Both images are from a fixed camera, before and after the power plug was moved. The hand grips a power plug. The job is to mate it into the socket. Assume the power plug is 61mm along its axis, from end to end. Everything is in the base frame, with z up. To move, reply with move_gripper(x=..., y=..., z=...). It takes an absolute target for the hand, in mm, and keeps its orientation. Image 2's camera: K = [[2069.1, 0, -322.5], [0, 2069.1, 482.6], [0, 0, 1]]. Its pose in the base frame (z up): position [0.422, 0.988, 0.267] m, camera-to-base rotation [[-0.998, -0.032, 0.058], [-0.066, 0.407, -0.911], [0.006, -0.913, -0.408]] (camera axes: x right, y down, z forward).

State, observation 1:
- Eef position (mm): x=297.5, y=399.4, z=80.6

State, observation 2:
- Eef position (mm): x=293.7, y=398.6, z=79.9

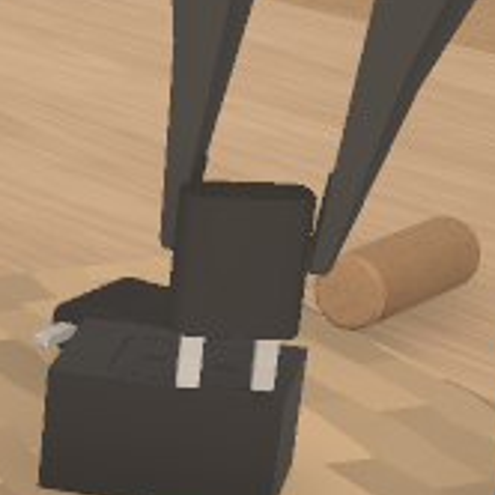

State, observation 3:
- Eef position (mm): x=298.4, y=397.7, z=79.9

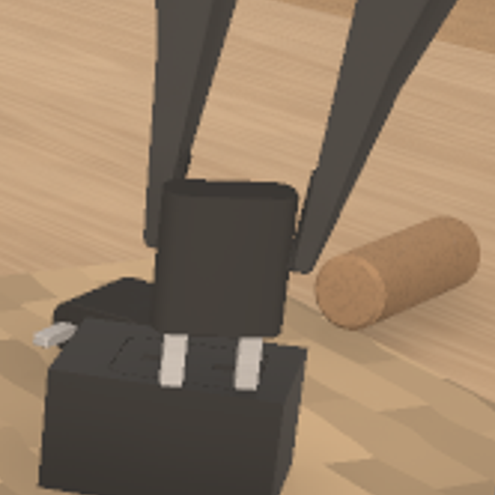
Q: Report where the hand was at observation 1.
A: x=297.5, y=399.4, z=80.6
